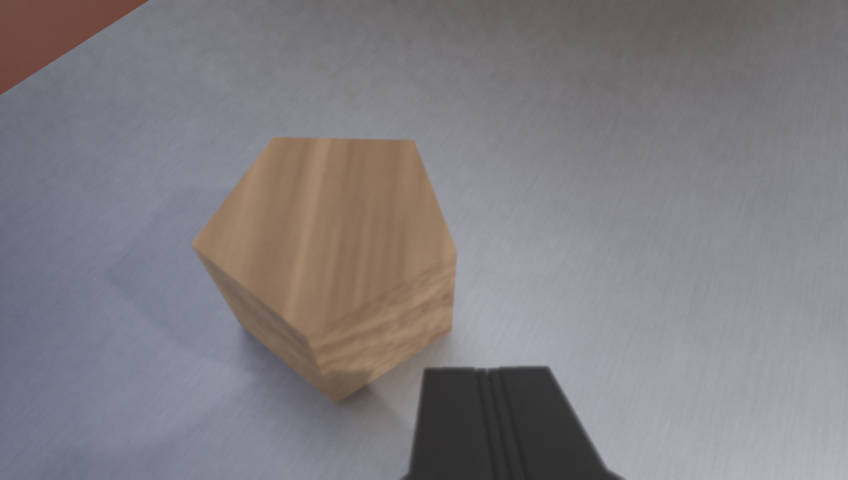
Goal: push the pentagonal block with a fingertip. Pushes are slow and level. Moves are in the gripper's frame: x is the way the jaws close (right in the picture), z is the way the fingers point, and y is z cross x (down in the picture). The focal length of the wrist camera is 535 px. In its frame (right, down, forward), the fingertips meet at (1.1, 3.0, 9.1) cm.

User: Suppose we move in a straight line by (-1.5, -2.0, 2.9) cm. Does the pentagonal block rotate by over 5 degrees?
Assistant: Yes

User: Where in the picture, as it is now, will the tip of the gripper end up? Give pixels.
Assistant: (401, 249)

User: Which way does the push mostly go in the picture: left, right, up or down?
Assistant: up

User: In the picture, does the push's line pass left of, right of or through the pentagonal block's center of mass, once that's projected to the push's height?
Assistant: Right of it

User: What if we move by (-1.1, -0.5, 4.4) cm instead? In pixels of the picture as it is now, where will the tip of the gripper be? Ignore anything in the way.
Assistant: (421, 286)
